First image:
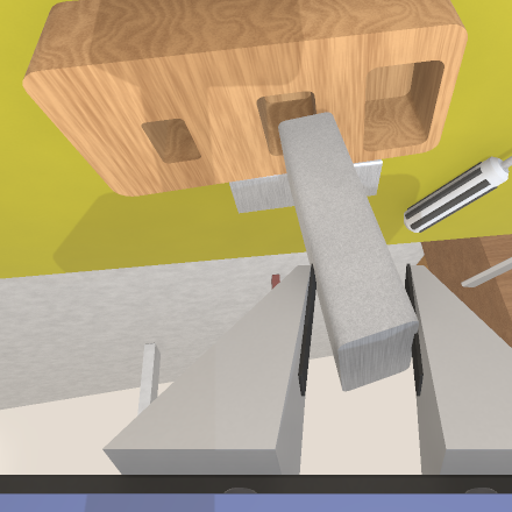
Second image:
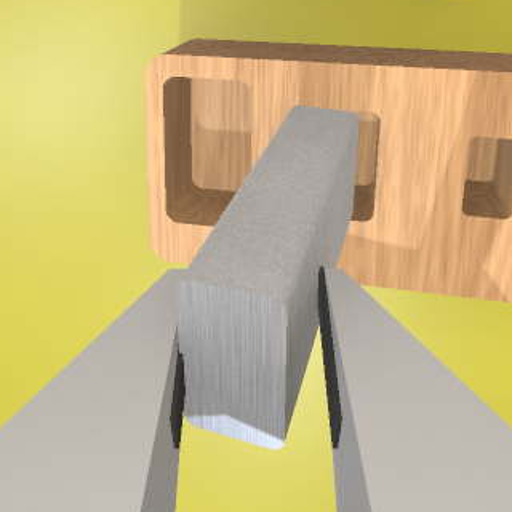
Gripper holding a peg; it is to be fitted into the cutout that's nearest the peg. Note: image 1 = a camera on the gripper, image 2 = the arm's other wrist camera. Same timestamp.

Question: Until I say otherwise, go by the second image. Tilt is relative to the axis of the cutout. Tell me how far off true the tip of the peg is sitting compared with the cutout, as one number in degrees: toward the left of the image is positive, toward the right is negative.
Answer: -6°

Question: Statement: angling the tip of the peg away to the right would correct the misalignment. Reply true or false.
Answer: false

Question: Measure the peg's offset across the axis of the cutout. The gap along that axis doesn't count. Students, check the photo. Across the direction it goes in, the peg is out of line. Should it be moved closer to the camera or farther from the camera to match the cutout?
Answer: Farther

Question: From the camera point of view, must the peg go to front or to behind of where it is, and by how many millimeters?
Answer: To behind, 3.0 mm

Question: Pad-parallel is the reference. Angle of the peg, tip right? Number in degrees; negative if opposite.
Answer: 18

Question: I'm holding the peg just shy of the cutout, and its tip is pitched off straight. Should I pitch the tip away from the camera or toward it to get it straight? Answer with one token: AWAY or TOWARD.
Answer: AWAY

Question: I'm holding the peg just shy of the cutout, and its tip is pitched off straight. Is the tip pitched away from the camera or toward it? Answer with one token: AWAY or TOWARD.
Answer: TOWARD

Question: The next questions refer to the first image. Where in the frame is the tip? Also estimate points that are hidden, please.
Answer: [309, 151]

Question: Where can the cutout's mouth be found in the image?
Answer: [290, 126]

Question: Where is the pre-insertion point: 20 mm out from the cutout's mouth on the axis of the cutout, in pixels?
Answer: [296, 174]

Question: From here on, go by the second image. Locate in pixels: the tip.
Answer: [321, 163]

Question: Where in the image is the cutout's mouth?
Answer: [342, 166]

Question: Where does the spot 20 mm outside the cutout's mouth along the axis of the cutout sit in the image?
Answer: [338, 195]

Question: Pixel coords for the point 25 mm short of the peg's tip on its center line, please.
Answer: [298, 215]

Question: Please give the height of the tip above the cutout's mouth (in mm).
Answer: 9.0

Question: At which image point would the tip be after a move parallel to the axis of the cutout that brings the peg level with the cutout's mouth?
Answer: [324, 151]

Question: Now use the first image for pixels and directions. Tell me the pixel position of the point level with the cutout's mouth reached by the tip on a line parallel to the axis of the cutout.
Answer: [306, 130]
